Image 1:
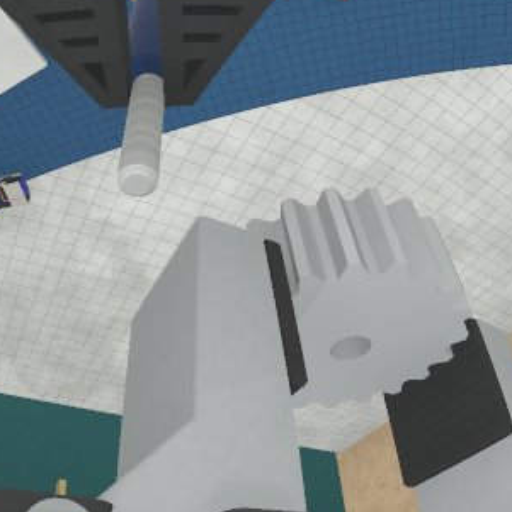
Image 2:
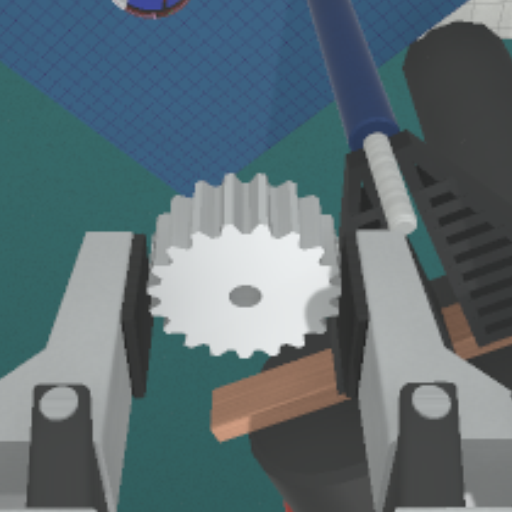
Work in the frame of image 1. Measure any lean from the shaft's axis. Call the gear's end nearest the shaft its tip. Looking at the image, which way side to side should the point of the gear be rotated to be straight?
Right

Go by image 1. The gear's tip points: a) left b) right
a

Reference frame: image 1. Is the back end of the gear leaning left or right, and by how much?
Right, 3.3°

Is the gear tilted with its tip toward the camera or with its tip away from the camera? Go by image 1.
It's tilted 1.8° with its tip toward the camera.

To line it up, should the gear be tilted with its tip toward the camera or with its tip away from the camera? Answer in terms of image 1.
Tilt it 1.8° with its tip away from the camera.

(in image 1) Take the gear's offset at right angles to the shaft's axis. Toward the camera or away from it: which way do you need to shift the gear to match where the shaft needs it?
Toward

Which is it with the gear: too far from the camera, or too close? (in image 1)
Too far from the camera, 15.9 mm.

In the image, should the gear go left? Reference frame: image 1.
Yes

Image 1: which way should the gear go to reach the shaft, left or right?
left

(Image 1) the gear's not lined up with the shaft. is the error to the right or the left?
to the right
